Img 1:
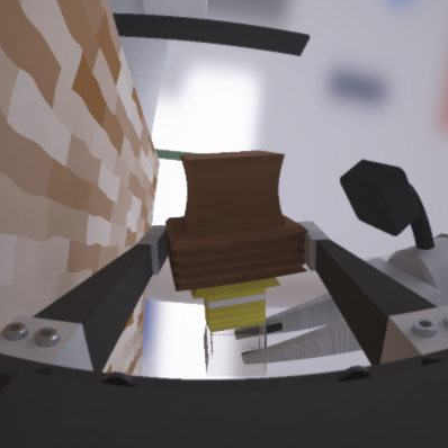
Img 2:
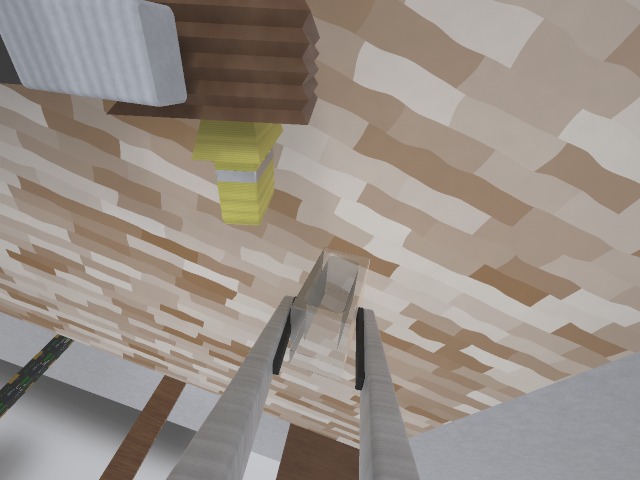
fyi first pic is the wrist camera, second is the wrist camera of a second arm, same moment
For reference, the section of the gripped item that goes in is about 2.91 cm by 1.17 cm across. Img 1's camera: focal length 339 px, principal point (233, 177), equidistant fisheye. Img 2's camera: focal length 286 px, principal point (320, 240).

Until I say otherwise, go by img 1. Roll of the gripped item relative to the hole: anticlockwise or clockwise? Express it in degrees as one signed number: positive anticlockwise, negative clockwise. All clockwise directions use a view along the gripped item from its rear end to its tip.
16

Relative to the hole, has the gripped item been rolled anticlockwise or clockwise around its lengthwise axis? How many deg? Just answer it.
16 deg anticlockwise

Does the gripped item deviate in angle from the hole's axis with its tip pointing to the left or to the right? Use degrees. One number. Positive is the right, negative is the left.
1

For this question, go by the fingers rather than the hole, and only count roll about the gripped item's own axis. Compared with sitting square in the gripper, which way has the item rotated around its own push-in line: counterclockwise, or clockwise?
It has rotated counterclockwise, by 14 degrees.

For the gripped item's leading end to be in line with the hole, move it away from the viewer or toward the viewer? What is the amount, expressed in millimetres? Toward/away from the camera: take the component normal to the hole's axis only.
33 mm away

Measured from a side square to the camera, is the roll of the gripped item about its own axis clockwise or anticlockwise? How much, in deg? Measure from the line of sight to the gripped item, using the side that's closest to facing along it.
14 deg anticlockwise

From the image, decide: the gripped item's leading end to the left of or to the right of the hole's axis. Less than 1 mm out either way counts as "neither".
neither

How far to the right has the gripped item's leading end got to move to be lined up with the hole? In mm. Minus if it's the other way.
0

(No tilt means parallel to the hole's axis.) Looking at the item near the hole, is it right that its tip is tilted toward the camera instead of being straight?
No

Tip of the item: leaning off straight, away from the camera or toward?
Away
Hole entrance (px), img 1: (235, 328)
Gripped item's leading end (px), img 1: (235, 322)
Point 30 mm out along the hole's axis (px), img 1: (234, 285)
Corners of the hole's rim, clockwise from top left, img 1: (211, 322), (259, 322), (260, 333), (209, 333)
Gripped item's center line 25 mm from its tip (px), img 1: (233, 278)
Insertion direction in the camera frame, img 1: [0.02, 0.99, 0.11]
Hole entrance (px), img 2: (335, 279)
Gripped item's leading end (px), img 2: (251, 205)
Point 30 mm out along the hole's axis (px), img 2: (345, 206)
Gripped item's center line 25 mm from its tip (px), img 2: (245, 131)
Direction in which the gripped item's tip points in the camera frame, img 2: [-0.05, 0.85, 0.52]
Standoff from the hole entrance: 24 mm
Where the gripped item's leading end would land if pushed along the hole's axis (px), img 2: (255, 259)
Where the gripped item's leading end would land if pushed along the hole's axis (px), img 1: (236, 358)
